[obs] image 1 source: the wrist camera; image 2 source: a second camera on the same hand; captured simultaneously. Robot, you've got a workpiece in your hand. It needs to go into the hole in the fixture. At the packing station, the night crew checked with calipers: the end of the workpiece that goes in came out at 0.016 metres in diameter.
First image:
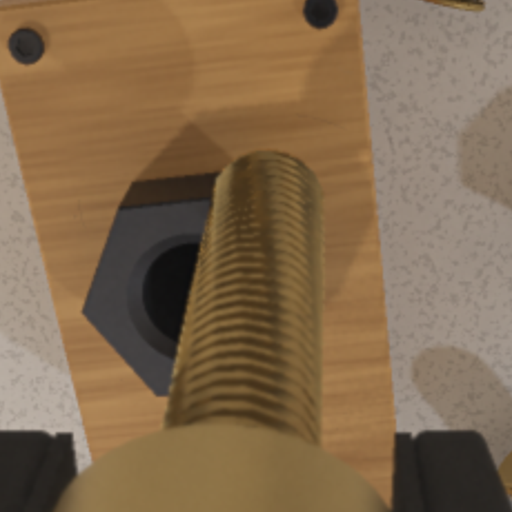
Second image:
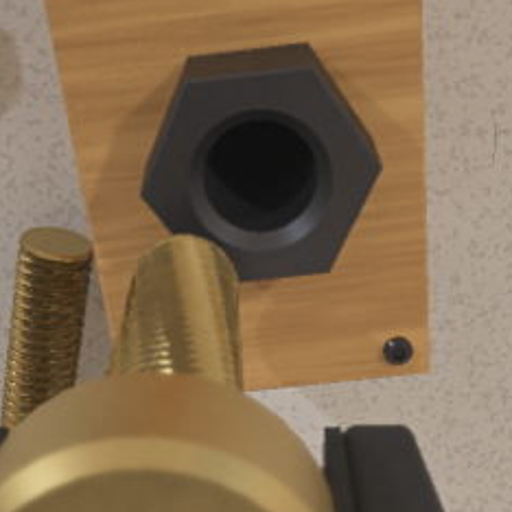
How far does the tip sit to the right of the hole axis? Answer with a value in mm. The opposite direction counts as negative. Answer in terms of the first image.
7.0
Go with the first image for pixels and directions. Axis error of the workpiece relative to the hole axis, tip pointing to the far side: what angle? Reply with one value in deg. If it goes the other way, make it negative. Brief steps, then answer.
If it were straight, the workpiece would be seen about 16° from end-on
It's seen about 24° from end-on
Its back end leans 24 - 16 = 8° to the far side, so its tip points to the near side
=> -8
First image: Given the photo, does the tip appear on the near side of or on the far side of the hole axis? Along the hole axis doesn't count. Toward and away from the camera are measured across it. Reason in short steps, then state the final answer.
The first image: tip at [268, 201], hole at [196, 301]
The second image: tip at [185, 286], hole at [260, 182]
Let g be the gap along the axis, d the offset away from the first image's camera, and s the offset to the right in the first image
s ≈ 7.0 mm
In the first image it looks -16.1 mm out along the axis: 0.37 g + 0.93 d - 0.05 s = -16.1
In the second image it looks 14.0 mm out along the axis: 0.32 g - 0.9 d - 0.29 s = 14.0
Solving: g = 1.2 mm, d = -17.4 mm
=> Near side
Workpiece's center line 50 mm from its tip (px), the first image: [246, 399]
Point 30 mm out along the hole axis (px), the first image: [172, 388]
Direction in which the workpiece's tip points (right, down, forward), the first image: [0.02, -0.61, 0.79]
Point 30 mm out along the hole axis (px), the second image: [265, 266]
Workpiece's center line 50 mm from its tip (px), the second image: [170, 418]
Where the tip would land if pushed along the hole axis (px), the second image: [185, 282]
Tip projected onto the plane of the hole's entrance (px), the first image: [268, 198]
